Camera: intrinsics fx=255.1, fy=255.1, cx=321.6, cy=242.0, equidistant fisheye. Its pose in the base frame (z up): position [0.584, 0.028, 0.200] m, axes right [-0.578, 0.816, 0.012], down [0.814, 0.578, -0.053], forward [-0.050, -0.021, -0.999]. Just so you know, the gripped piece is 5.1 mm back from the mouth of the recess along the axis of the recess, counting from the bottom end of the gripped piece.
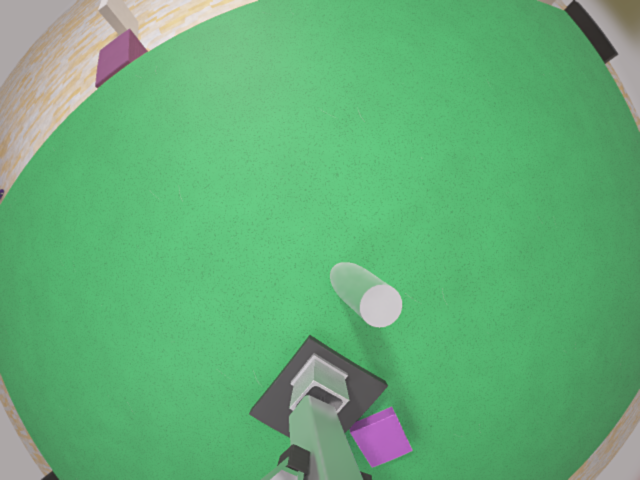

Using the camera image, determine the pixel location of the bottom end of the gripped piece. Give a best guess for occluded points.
(311, 413)

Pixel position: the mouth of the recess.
(319, 405)

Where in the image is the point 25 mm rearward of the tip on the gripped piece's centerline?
(316, 436)

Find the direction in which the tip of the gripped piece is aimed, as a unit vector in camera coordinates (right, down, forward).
[-0.14, 0.07, 0.99]

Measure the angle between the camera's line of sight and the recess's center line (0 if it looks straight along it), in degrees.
34°

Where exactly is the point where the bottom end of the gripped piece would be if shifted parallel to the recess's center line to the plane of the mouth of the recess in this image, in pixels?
(312, 408)

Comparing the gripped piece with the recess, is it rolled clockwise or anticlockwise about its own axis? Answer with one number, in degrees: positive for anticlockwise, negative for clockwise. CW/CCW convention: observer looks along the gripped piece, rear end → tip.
+2

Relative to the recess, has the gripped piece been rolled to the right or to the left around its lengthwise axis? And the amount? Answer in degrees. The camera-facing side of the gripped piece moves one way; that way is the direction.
Left, 2°

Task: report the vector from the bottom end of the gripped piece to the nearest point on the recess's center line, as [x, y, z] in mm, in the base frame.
[-5.1, 2.0, 0.0]

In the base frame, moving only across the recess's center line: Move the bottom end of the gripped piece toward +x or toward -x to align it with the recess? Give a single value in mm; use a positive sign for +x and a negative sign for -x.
-5.1

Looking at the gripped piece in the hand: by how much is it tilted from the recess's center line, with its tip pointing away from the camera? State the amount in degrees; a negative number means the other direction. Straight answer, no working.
+1

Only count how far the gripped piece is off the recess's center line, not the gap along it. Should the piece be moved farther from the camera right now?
No

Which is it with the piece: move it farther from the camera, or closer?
Move it closer to the camera, 3.1 mm.

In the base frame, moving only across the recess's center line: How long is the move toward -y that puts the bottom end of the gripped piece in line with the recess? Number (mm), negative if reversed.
-2.0

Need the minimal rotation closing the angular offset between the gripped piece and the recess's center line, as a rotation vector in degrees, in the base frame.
[5, 5, 0]

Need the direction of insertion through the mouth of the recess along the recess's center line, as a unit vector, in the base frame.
[0.00, 0.00, -1.00]
